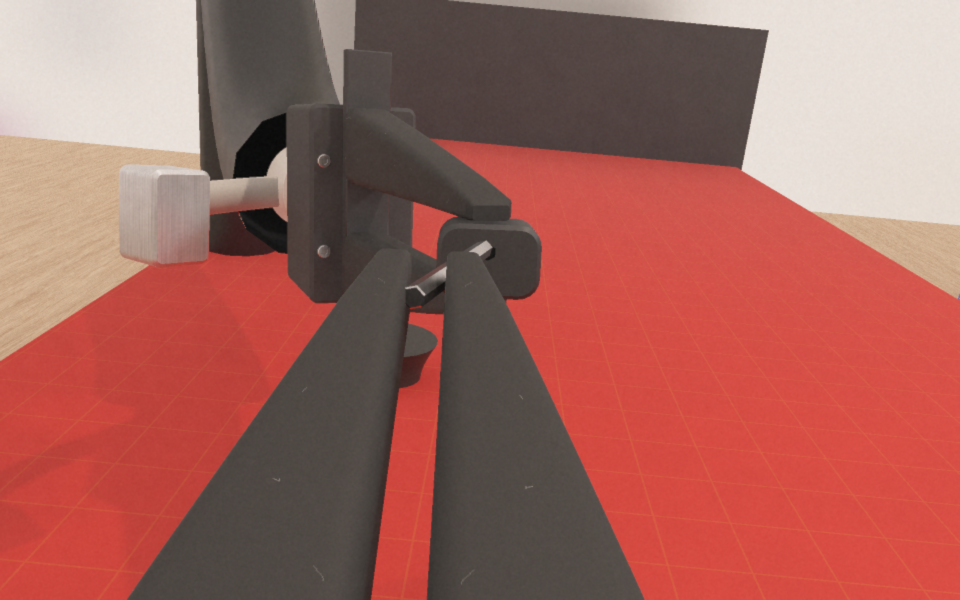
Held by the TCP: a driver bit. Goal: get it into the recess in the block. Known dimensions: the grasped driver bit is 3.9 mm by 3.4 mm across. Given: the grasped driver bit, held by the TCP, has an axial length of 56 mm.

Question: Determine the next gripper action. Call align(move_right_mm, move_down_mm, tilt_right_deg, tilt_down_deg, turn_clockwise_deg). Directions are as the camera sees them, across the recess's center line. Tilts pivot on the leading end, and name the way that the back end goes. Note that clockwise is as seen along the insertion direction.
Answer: align(1.3, 3.0, 13, 1, -15)
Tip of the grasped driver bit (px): (484, 248)
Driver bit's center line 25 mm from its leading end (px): (458, 266)
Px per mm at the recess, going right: 4.2
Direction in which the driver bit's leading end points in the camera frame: [0.19, -0.19, 0.96]
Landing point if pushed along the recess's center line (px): (482, 239)
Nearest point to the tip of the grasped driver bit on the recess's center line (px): (489, 262)
